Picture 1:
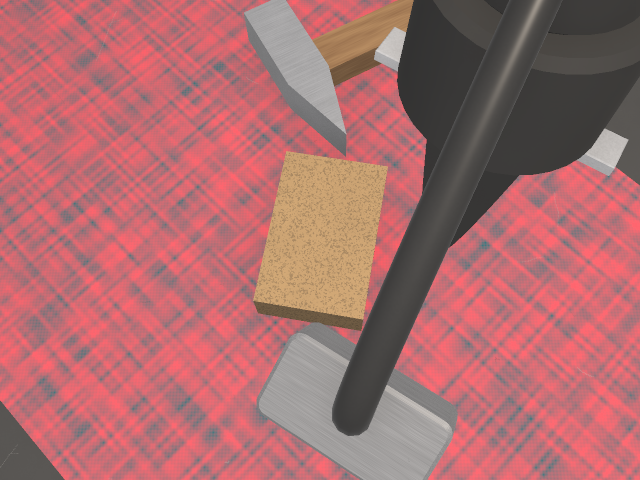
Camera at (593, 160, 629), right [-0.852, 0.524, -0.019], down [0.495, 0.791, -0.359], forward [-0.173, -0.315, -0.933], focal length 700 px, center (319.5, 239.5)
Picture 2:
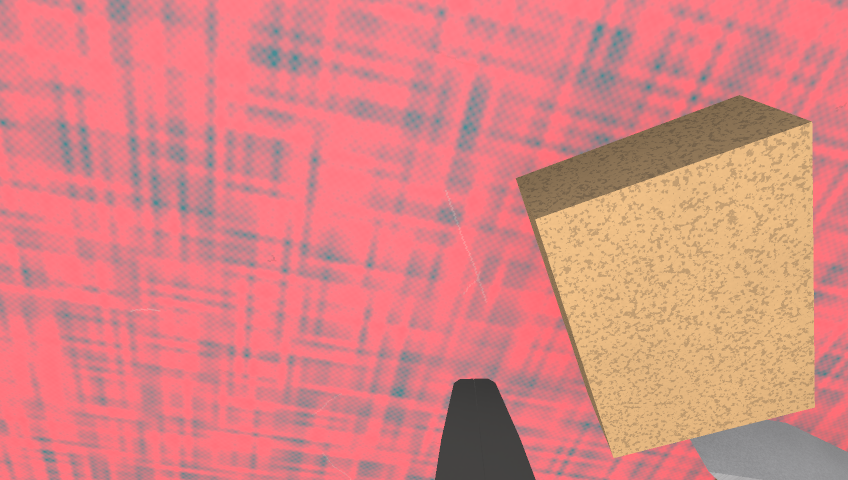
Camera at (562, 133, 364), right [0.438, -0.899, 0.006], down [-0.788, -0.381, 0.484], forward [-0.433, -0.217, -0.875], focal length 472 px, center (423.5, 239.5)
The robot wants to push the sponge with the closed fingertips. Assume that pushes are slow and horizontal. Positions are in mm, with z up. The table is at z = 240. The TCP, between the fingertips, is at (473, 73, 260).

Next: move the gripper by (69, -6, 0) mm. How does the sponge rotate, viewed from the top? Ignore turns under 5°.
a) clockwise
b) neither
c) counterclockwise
a

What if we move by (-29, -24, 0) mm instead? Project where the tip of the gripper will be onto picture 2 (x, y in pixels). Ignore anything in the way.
(495, 460)

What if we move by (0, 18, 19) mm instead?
(418, 414)
